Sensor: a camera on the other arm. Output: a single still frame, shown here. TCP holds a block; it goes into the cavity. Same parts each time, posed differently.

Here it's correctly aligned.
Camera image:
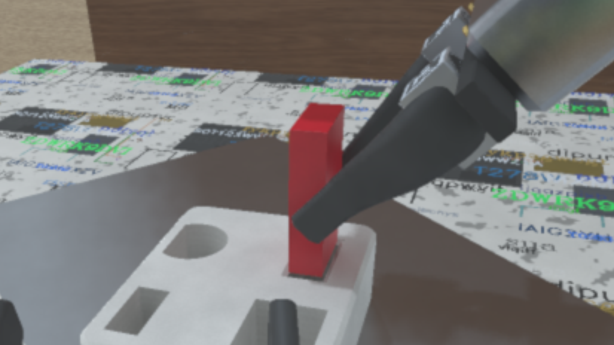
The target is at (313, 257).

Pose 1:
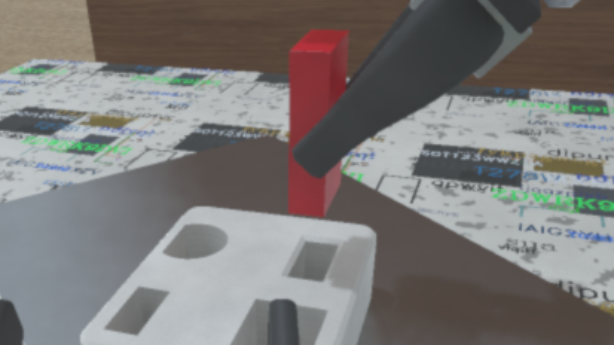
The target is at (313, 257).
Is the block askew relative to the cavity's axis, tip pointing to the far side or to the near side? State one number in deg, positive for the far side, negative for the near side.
0
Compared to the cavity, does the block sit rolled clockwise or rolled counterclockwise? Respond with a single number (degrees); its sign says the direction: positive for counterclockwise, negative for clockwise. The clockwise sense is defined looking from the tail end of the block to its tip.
0
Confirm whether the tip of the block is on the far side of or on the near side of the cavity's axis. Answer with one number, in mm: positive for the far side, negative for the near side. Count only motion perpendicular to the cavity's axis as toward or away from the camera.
0
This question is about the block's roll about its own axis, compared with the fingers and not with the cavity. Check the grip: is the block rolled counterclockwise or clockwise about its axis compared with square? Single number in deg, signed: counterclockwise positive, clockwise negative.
0

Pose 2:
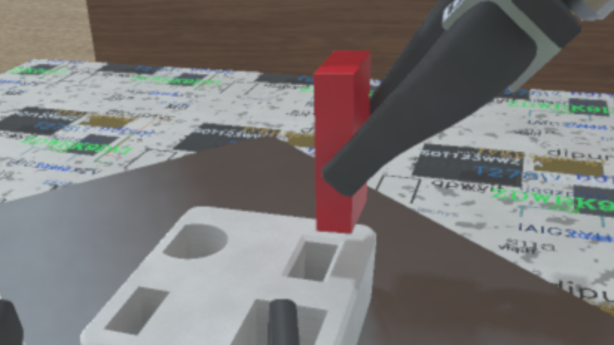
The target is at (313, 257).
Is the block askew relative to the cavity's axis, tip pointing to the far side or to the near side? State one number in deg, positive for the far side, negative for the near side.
-1
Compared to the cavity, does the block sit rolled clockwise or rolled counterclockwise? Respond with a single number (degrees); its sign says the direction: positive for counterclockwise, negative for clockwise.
-1
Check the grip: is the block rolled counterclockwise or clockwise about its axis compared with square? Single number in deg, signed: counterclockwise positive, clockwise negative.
-4

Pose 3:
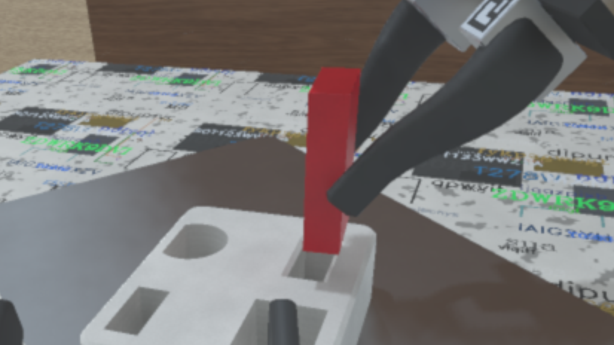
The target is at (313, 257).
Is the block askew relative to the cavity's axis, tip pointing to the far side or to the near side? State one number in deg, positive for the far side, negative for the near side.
0
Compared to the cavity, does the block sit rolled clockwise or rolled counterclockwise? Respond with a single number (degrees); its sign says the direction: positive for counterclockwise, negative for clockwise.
4
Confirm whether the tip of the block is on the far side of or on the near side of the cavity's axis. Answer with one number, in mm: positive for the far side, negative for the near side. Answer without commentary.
-10
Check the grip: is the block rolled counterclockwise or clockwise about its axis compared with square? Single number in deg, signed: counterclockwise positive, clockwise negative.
-20

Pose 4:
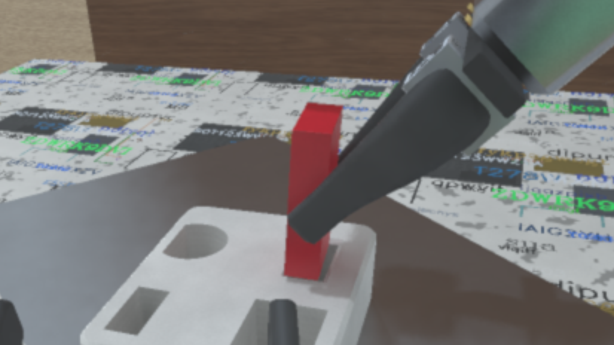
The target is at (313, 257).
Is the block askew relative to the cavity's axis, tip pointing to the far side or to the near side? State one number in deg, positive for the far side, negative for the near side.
0
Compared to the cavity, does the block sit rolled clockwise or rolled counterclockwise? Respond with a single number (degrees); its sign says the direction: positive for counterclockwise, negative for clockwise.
4
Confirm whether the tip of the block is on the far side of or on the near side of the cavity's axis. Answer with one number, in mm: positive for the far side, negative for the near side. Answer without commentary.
-5
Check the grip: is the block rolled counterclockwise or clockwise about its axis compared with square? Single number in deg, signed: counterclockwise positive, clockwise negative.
3

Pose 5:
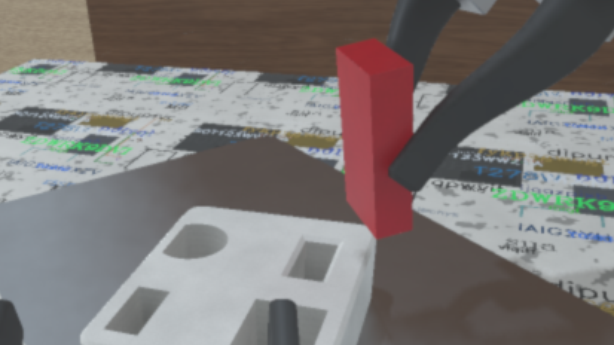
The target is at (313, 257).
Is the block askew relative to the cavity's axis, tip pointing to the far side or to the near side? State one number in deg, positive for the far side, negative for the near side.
5
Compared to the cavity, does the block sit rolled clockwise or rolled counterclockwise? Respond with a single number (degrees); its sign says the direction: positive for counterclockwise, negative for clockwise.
31
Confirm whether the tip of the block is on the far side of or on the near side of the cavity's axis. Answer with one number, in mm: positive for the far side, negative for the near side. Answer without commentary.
-12
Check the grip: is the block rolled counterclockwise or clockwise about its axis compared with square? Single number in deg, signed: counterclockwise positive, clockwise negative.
-5

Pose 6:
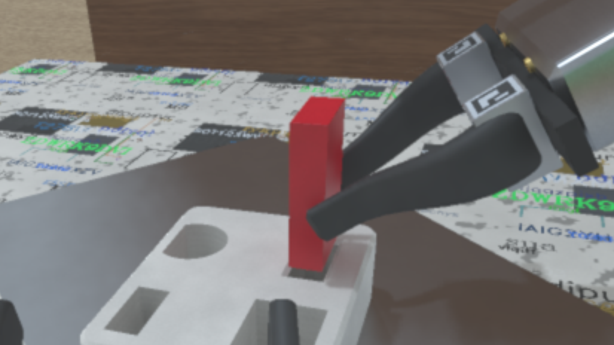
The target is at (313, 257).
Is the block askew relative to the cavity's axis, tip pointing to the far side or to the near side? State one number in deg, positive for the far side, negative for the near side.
0
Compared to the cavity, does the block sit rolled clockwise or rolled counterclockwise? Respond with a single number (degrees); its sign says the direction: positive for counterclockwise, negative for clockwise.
0
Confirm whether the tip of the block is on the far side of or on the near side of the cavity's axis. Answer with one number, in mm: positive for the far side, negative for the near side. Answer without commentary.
0
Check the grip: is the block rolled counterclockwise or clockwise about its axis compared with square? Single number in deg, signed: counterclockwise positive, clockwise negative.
-13

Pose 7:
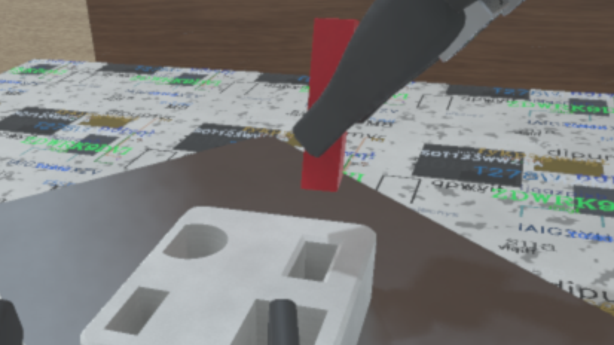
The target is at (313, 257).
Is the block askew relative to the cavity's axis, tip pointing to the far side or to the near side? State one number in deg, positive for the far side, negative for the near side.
-12
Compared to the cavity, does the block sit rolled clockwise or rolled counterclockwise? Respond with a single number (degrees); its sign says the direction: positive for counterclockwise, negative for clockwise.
7
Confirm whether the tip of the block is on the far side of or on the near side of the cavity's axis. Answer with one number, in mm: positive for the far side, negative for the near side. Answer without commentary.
6
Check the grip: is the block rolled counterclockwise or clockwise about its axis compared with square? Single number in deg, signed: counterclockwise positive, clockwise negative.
21
